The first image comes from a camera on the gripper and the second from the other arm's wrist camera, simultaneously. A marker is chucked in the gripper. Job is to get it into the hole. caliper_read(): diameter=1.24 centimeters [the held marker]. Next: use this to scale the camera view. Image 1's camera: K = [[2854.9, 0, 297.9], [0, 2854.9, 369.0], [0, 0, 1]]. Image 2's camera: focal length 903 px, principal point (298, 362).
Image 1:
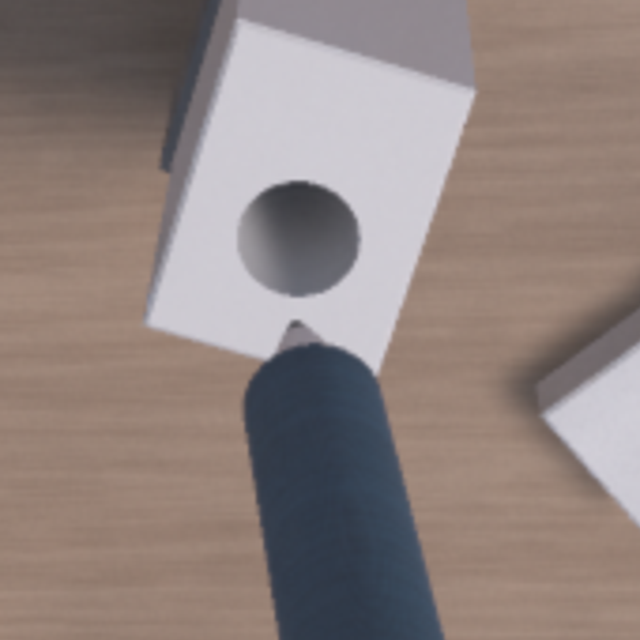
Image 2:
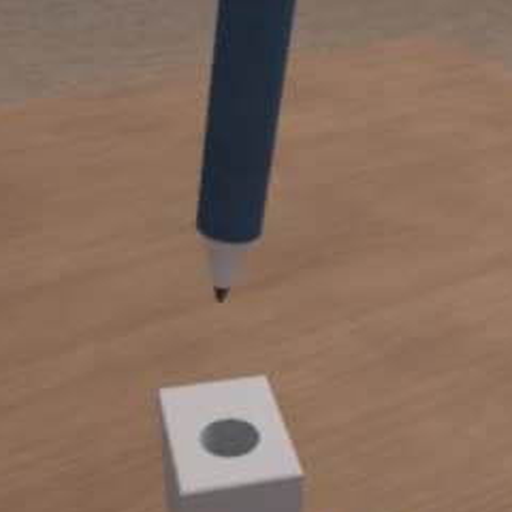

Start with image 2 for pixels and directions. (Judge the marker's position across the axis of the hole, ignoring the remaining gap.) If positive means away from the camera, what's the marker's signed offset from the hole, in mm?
+3.6 mm

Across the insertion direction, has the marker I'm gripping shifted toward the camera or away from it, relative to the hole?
It has shifted away from the camera.

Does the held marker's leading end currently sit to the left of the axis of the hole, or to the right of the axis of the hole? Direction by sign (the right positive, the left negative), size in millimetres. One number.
-1.3

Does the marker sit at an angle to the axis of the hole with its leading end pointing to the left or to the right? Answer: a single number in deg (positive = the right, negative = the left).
-7.4

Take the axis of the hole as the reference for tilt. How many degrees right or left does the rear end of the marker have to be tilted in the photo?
7.4° left.
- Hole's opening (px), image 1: (298, 239)
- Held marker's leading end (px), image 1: (295, 325)
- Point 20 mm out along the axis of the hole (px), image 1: (294, 313)
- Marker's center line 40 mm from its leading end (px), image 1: (341, 543)
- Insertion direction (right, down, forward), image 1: [0.02, -0.40, 0.92]
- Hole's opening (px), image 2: (229, 437)
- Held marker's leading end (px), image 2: (219, 301)
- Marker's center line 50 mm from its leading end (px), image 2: (251, 45)
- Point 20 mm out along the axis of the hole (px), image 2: (228, 361)
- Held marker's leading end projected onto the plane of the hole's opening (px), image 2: (223, 427)
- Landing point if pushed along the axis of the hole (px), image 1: (302, 204)

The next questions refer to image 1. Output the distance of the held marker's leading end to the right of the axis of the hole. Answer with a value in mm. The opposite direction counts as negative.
0.2
